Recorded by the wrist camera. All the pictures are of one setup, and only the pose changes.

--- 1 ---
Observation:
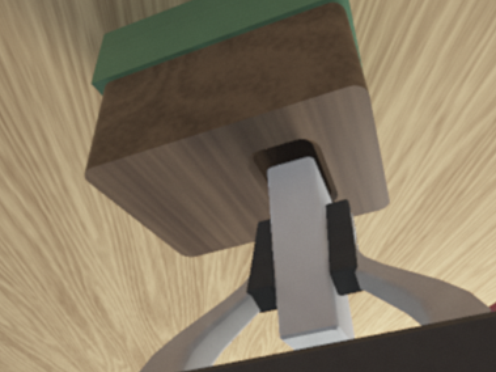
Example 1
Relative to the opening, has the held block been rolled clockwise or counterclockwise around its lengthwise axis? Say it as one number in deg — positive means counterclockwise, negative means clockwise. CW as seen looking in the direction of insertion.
0.0

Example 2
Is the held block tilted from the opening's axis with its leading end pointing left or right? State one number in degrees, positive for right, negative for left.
0.0

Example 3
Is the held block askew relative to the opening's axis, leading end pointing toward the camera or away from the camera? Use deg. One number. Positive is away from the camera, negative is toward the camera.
0.0
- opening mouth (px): [295, 181]
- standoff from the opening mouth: 2 mm

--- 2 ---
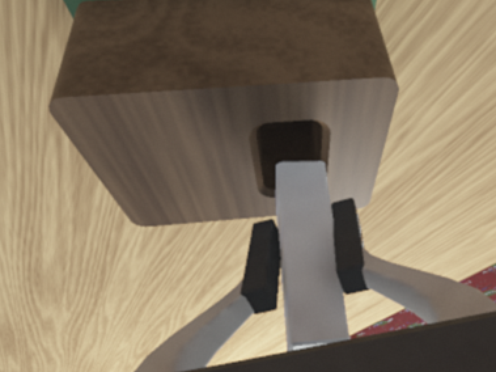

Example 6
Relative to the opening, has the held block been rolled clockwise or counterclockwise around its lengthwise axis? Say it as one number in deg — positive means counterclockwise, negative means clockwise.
-3.5

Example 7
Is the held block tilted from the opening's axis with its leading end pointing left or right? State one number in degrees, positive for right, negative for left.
0.5

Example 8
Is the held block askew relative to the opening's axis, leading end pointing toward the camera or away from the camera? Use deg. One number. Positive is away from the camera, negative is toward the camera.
-4.3
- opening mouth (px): [291, 163]
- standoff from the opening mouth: 2 mm

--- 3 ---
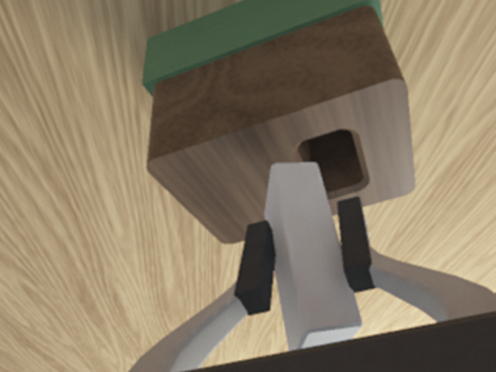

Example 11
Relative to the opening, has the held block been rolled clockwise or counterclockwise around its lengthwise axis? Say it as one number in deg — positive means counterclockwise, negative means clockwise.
-27.0

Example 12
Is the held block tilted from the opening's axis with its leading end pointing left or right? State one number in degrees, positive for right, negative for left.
-3.5

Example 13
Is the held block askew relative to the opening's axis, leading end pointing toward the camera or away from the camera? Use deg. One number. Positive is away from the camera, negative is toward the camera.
0.0
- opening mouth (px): [333, 168]
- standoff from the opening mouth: 10 mm

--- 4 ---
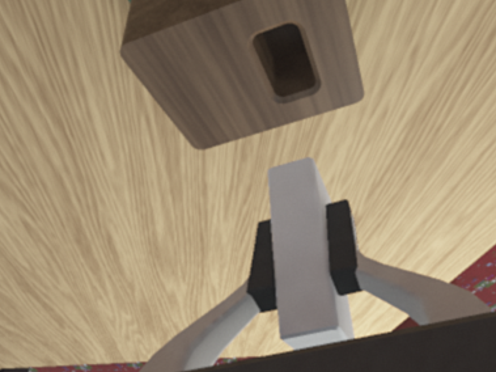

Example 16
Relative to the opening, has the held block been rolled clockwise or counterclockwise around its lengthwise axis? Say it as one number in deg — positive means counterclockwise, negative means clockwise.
0.0

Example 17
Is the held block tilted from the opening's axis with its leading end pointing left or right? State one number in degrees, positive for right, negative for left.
0.0

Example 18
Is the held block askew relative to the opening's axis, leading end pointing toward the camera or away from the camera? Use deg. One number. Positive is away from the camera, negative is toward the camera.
0.0
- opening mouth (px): [286, 66]
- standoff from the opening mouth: 56 mm

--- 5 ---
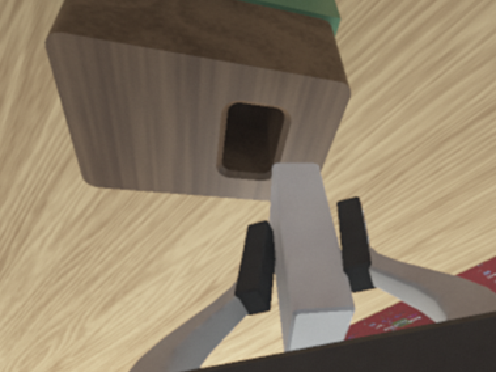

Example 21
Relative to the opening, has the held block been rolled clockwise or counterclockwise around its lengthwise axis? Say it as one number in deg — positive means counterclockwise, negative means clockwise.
7.1

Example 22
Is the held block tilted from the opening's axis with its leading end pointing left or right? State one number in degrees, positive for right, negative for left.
-1.4

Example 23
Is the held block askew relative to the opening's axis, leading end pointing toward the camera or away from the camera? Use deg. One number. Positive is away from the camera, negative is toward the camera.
6.5
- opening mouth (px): [252, 145]
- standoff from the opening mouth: 19 mm

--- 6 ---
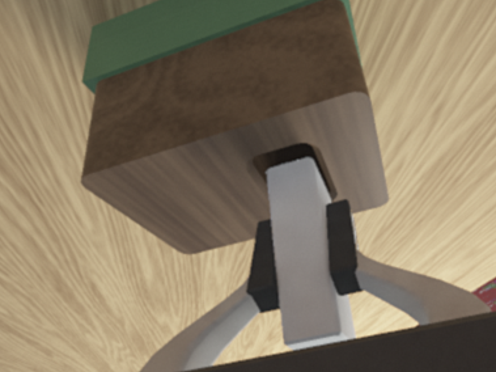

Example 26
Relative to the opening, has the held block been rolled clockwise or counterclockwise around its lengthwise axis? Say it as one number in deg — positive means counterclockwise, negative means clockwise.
0.0

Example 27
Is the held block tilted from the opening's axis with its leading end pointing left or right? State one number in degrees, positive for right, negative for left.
-0.1

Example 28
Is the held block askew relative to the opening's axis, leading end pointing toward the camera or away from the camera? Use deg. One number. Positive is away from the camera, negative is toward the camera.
0.2
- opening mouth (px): [295, 182]
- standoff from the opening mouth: 1 mm

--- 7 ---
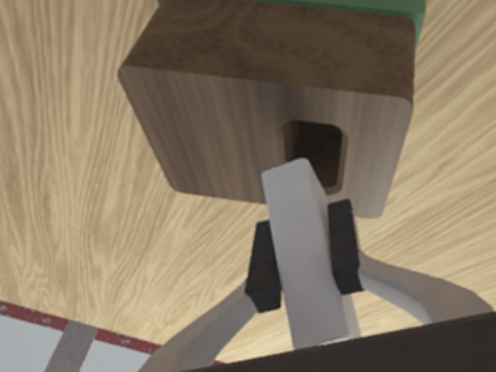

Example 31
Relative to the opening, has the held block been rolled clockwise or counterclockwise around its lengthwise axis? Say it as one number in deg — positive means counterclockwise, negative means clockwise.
16.8

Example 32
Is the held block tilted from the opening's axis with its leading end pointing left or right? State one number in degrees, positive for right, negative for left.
-21.2

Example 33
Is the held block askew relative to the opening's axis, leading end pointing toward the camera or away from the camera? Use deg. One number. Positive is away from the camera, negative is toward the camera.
-3.1
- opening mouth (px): [311, 161]
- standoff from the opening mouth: 10 mm

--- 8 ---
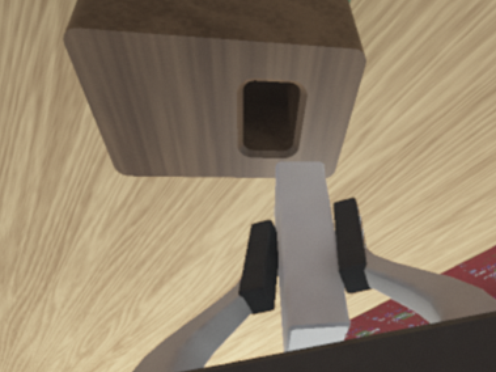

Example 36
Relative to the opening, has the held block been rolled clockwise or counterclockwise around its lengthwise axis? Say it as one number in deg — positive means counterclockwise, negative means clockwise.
2.4

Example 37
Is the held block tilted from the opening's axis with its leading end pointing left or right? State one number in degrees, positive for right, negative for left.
0.3

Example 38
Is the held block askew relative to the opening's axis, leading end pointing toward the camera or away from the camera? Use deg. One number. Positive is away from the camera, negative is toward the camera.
2.1
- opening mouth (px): [270, 123]
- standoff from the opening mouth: 24 mm
